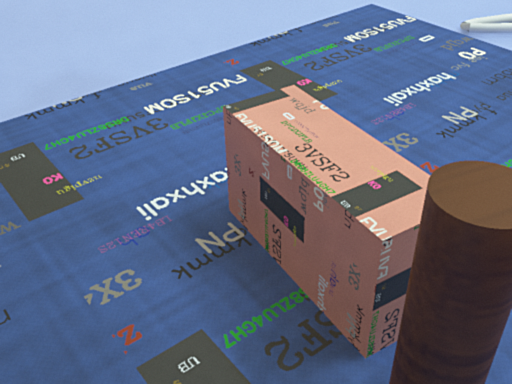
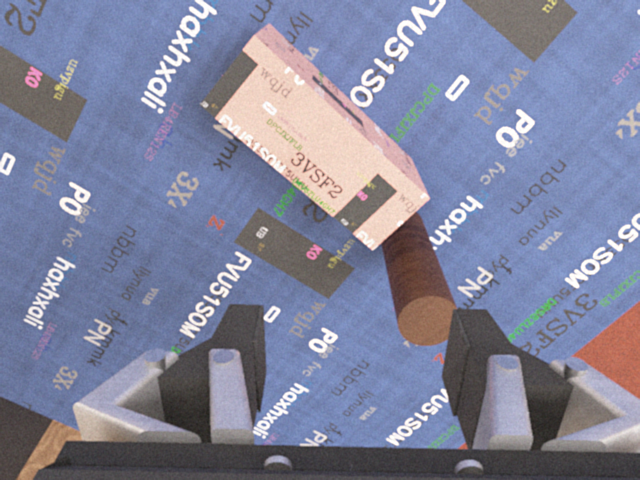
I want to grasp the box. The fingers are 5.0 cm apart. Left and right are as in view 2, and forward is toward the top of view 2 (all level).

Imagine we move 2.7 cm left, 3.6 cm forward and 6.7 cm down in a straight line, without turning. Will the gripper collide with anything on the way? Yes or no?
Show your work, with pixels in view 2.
Path of the gripper's tip: (356, 341) to (274, 140)
Height above the table: 13.7 cm to 7.0 cm
Nothing is in the way.
Answer: No
